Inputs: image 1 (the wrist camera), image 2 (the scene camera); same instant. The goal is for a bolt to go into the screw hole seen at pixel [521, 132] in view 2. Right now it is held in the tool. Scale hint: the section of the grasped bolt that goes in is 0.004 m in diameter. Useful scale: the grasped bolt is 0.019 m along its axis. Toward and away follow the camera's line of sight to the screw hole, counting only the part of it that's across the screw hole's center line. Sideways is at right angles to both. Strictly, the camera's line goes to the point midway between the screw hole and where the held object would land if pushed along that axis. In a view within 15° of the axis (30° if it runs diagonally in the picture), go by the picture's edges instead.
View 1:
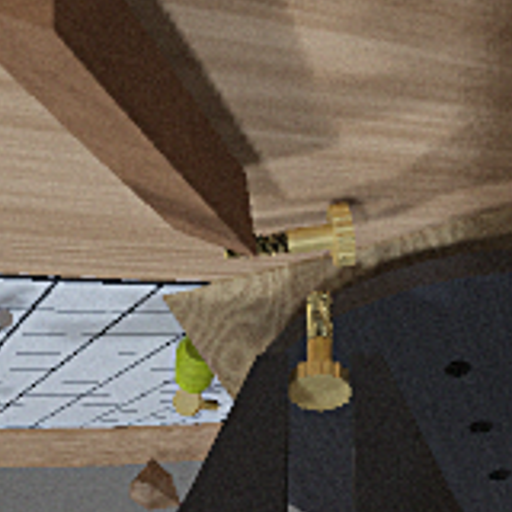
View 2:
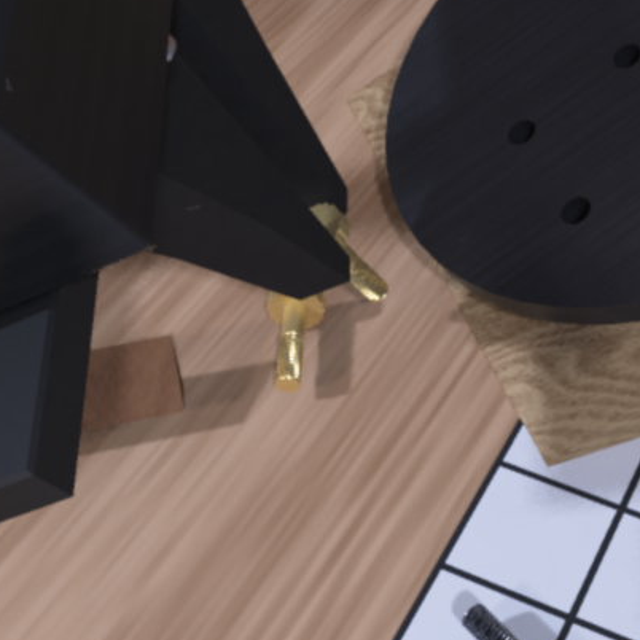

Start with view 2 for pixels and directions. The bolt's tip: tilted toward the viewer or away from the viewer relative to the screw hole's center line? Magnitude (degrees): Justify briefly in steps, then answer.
If it were straight, the bolt would be seen about 45° from end-on
It's seen about 45° from end-on
Its rear end leans 45 - 45 = 0°
So: 0°

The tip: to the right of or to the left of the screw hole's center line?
Left

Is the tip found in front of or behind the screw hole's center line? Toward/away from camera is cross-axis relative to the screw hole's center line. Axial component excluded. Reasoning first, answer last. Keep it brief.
View 2: tip at (378, 291), screw hole at (521, 132)
View 1: tip at (319, 299), screw hole at (458, 368)
Let g be the gap along the axis, d the offset away from view 2's camera, and s the offset to the right in view 2
s ≈ -35.4 mm
In view 2 it looks -7.0 mm out along the axis: 0.72 g + 0.69 d + 0.08 s = -7.0
In view 1 it looks -20.7 mm across the axis (right is positive): 0.96 d + 0.27 s = -20.7
Solving: g = 5.3 mm, d = -11.6 mm
So: In front
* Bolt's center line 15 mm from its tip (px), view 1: (319, 371)
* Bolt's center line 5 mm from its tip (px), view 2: (362, 276)
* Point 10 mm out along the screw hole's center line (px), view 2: (495, 96)
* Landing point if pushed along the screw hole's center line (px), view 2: (394, 307)
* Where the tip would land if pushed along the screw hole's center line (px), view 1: (319, 276)
